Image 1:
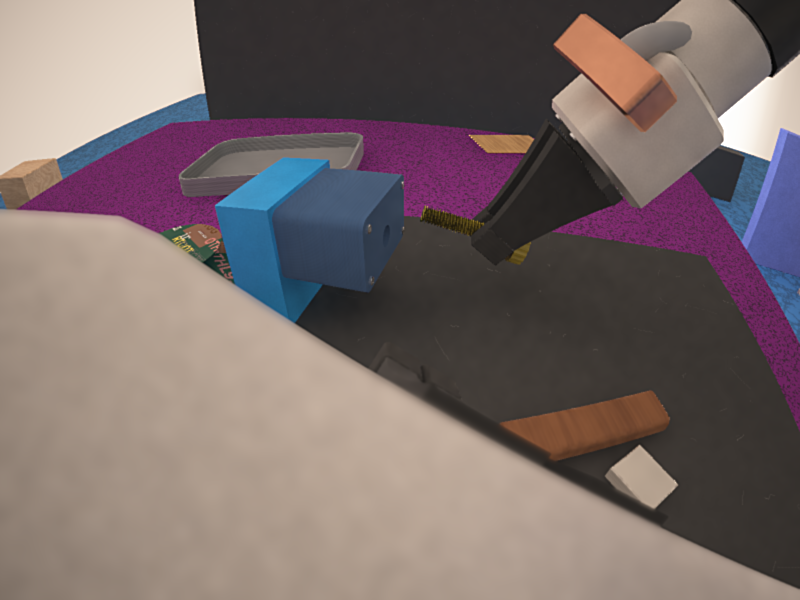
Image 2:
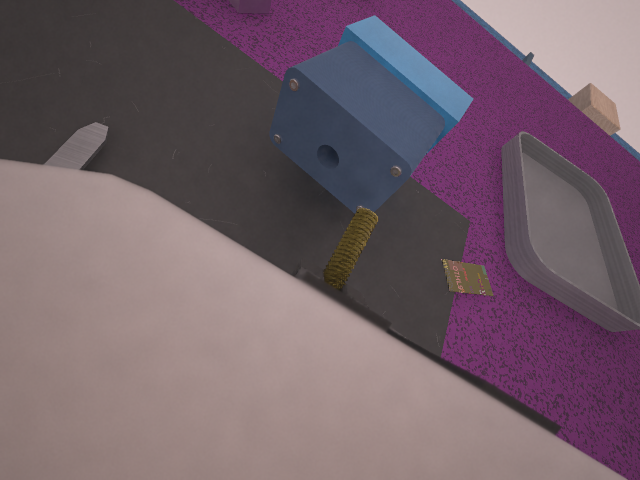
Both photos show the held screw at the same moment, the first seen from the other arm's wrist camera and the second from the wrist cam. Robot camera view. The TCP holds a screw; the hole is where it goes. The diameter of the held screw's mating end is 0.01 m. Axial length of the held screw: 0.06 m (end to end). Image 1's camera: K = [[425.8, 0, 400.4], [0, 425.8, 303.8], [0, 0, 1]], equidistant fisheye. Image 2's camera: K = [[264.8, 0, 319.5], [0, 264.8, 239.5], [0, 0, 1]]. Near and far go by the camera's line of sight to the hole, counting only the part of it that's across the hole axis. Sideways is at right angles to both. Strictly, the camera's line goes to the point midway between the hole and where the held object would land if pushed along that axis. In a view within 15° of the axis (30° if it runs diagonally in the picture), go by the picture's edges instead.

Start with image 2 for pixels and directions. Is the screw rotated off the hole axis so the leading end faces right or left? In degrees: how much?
left, 10.6°
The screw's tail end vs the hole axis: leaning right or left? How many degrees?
right, 10.6°
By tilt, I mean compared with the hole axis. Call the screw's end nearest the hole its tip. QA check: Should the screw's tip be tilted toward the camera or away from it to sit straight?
The tip should be tilted 13.8° away from the camera.
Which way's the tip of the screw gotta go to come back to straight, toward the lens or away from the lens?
Away
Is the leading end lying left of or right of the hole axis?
right
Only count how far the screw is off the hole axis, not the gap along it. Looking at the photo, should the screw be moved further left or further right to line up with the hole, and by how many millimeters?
Further left, 28.9 mm
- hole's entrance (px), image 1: [386, 235]
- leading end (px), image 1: [422, 213]
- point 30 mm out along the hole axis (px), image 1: [445, 244]
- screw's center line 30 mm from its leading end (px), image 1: [474, 228]
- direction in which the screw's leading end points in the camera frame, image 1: [-0.96, -0.26, -0.06]
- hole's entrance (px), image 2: [327, 157]
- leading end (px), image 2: [367, 214]
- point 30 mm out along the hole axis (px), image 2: [285, 194]
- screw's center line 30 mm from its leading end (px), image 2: [333, 278]
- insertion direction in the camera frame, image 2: [0.54, -0.63, 0.56]
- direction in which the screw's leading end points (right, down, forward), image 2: [0.48, -0.81, 0.33]
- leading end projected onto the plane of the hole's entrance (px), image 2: [378, 200]
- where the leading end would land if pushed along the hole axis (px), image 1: [402, 210]
